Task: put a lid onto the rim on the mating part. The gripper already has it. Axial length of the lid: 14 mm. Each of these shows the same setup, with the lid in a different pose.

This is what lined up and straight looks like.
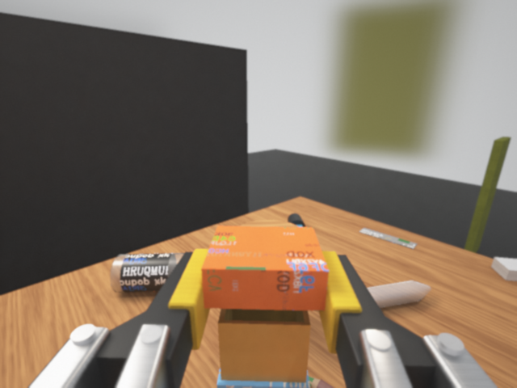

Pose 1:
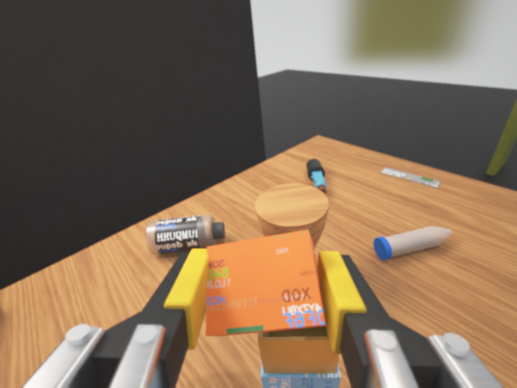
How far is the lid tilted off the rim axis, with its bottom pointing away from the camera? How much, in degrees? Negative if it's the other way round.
+28.7
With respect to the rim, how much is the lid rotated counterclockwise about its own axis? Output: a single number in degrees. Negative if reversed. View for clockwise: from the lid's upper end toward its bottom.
+1.6
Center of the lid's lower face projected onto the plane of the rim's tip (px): (272,314)

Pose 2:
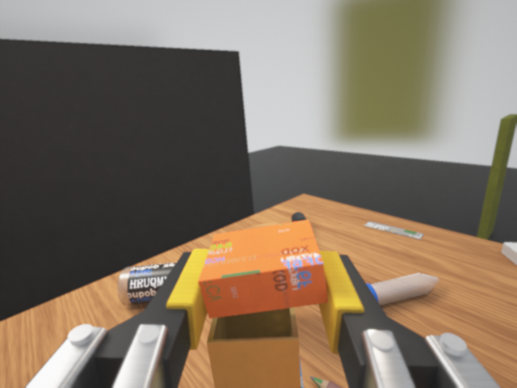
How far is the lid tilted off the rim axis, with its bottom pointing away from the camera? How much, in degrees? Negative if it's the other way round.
+0.2
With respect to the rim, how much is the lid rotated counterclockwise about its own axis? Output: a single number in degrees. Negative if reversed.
0.0
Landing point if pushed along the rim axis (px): (270,311)

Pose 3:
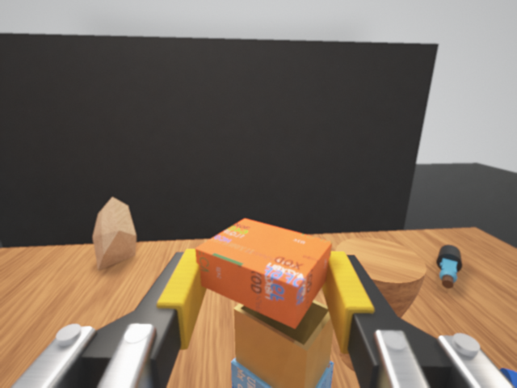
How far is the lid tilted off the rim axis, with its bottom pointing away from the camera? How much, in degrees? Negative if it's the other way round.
0.0
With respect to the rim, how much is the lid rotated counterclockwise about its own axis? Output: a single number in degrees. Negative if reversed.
+5.2
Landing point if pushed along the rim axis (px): (264,309)

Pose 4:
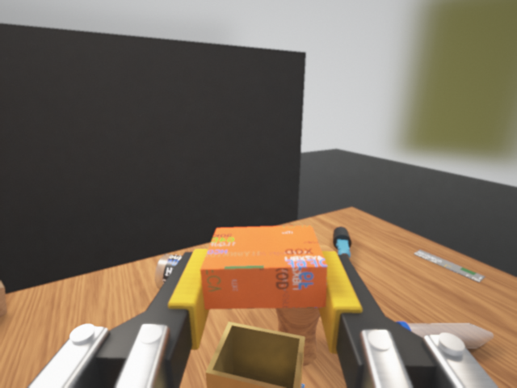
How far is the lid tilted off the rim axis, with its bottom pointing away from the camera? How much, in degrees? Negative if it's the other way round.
-1.9
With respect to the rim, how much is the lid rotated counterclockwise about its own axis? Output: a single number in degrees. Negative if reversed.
+12.4
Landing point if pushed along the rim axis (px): (264,332)

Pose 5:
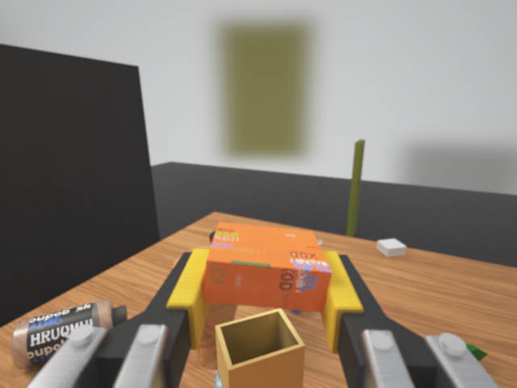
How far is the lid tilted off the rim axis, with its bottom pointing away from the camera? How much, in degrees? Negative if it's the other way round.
-0.5
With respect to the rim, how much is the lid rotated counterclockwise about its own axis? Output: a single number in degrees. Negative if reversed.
-19.7
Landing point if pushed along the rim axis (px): (263,345)
